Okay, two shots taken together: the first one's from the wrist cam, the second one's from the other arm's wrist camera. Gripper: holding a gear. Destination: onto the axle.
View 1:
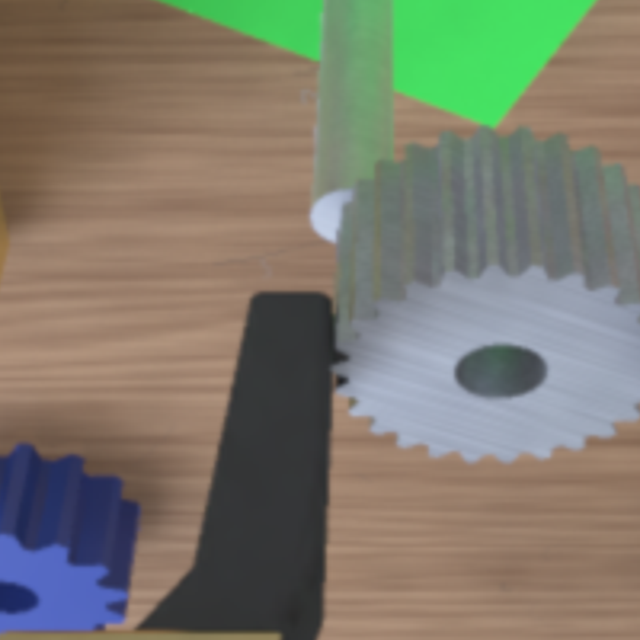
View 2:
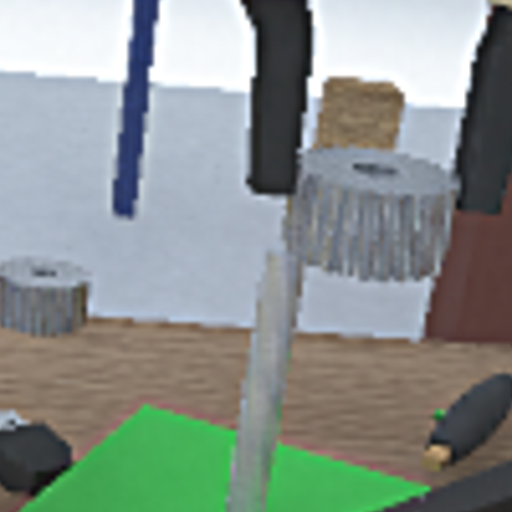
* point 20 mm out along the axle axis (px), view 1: (347, 416)
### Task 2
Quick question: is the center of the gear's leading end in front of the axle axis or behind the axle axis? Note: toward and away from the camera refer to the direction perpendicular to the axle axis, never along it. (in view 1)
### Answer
behind
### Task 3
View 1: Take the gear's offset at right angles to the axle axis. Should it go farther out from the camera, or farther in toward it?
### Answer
Farther in toward the camera, 1 mm.
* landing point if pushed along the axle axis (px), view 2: (359, 258)
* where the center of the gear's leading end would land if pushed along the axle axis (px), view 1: (491, 225)
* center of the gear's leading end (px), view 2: (360, 252)
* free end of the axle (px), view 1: (352, 217)
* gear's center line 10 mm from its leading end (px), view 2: (371, 194)
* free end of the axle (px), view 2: (286, 250)
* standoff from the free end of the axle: 1 mm
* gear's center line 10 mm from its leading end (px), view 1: (498, 329)
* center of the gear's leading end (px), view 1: (492, 233)
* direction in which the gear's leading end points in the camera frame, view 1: [0.00, -0.70, 0.71]
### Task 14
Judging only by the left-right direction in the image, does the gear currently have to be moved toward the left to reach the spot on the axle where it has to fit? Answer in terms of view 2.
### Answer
Yes
